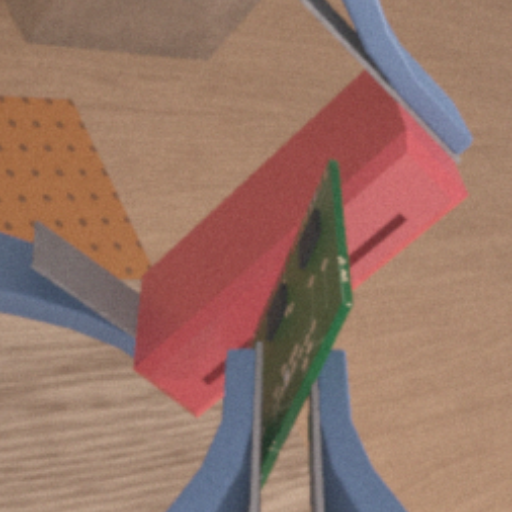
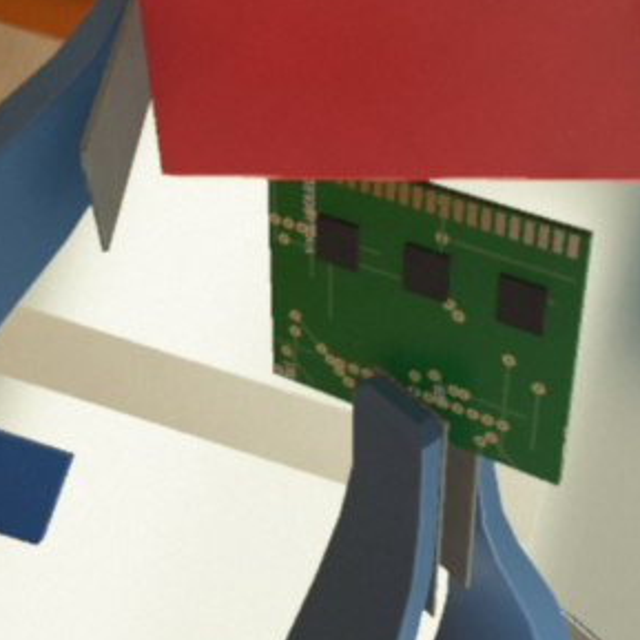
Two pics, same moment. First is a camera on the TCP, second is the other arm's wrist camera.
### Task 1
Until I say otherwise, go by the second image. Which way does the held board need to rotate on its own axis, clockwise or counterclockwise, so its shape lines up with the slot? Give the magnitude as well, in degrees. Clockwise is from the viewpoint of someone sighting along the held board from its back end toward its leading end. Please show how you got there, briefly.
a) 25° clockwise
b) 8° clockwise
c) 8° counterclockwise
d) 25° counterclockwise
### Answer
Across its leading end, its midline runs from (270, 135) to (588, 232)
Matched to the slot, that would run from (245, 176) to (595, 186)
So it's rolled about 25° counterclockwise
So: a
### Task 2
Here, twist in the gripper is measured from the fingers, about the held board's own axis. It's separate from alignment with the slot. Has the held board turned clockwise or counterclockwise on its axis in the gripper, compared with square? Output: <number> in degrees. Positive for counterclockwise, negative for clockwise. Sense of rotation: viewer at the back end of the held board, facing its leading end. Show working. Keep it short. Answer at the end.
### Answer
Across its leading end, its midline runs from (270, 135) to (588, 232)
Square in the fingers, that would run from (309, 110) to (555, 267)
So it's rolled about 21° clockwise
So: -21
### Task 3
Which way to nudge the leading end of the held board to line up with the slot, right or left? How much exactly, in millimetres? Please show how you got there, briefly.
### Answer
Leading end at (420, 181), slot at (410, 141)
Gap along the axis ≈ 1.8 mm
Pushed straight in, it lands at (420, 170)
Its miss has a component of 10.3 px right
Scale that way ≈ 7.33 px/mm
Offset = 10.3 / 7.33 = 1.4 mm
So: 1.4 mm left
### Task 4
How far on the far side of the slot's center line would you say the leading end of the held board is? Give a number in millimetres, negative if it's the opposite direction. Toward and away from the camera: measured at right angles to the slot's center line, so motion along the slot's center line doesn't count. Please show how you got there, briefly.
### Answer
The second image: leading end at (420, 181), slot at (410, 141)
The first image: leading end at (280, 282), slot at (299, 303)
Let g be the gap along the axis, d the offset away from the second image's camera, and s the offset to the right in the second image
s ≈ 1.4 mm
In the second image it looks 5.3 mm out along the axis: 0.8 g - 0.6 d = 5.3
In the first image it looks -4.1 mm out along the axis: 0.53 g + 0.67 d - 0.51 s = -4.1
Solving: g = 1.8 mm, d = -6.5 mm
So: -6.5
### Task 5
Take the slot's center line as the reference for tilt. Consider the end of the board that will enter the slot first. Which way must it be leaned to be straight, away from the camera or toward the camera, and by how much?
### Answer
Toward the camera, 3°
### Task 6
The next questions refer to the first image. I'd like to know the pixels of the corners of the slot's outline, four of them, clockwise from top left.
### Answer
(200, 379), (399, 212), (407, 220), (208, 385)
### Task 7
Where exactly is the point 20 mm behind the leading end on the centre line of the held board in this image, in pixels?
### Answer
(279, 344)
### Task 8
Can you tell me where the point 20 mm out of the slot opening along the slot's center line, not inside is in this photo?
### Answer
(307, 368)
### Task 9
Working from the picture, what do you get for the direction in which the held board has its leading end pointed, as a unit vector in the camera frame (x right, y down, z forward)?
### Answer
[0.01, -0.60, 0.80]
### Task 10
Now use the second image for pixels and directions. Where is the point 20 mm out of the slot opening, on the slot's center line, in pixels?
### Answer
(409, 250)
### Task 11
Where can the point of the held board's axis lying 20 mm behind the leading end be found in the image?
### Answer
(415, 296)
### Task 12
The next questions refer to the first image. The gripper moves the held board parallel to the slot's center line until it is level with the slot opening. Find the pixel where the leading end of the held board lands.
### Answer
(279, 277)
